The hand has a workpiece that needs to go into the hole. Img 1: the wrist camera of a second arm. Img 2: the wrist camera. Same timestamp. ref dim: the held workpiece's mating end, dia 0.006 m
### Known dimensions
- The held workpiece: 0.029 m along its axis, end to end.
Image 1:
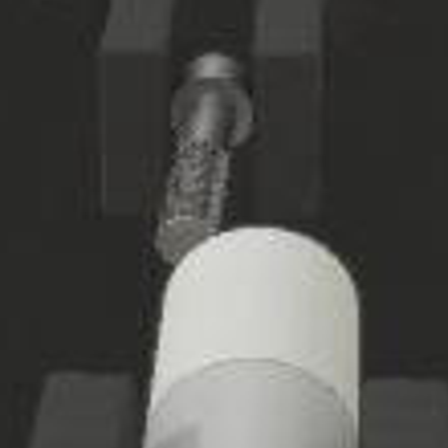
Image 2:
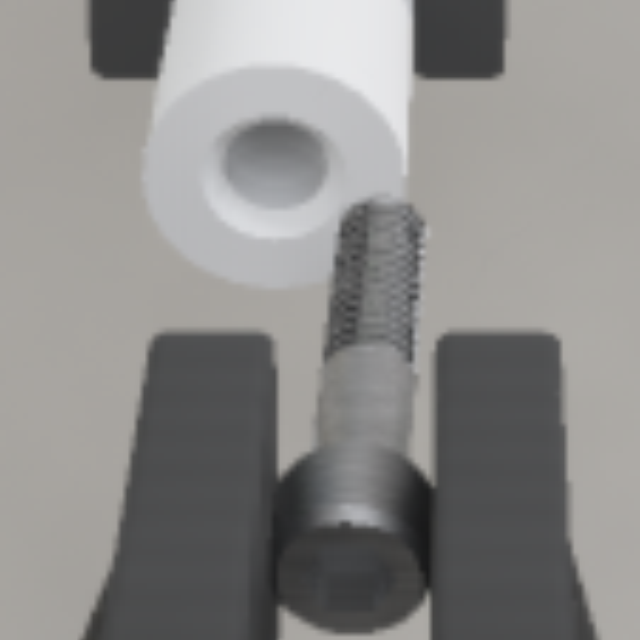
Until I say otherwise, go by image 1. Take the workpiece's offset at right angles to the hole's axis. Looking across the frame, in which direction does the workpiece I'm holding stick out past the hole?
To the left.
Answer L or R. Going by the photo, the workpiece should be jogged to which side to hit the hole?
R
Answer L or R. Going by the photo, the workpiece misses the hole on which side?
L
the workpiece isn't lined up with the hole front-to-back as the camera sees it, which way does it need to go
back, away from the camera
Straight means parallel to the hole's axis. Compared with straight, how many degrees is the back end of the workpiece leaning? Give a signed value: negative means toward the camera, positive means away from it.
+2°
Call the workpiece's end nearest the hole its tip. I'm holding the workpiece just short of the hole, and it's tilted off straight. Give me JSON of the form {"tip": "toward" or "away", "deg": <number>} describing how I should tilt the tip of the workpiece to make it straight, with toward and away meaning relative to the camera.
{"tip": "away", "deg": 2}
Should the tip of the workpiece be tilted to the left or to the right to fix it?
The tip should be tilted to the right.
